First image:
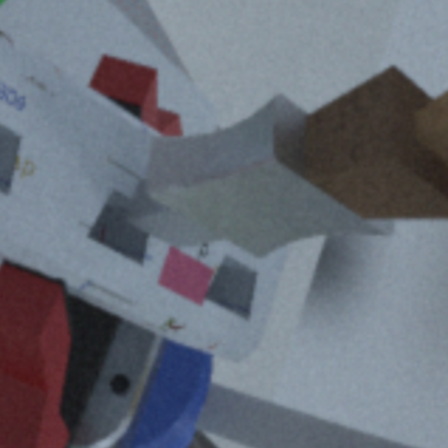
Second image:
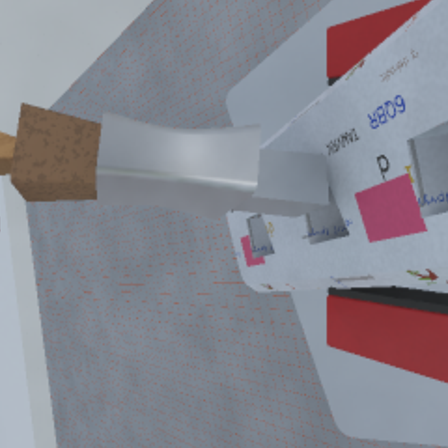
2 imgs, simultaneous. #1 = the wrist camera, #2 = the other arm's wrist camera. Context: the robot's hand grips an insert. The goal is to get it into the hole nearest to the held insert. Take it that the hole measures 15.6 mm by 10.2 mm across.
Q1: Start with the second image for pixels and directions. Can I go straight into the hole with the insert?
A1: Not yet. Tilt the insert's rear end 17 deg down in the image and 5 deg towards the camera, pivoting on its tip. Shift the insert 4.8 mm down in the image and 3.6 mm away from the camera. Then push it straight in.
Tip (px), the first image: (153, 213)
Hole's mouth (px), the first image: (124, 226)
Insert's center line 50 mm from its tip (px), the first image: (415, 148)
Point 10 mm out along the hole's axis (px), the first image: (163, 233)
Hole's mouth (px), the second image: (320, 213)
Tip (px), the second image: (314, 187)
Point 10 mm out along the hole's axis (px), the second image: (265, 222)
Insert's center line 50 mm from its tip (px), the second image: (38, 157)
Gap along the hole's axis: 1.7 mm
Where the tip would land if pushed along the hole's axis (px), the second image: (323, 185)
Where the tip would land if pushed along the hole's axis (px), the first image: (146, 212)
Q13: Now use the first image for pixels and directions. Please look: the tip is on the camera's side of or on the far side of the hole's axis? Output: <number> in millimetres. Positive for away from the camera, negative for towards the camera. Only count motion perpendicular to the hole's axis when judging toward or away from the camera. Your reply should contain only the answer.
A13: 5.1
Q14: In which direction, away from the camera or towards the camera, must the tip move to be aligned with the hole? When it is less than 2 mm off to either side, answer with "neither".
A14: Towards
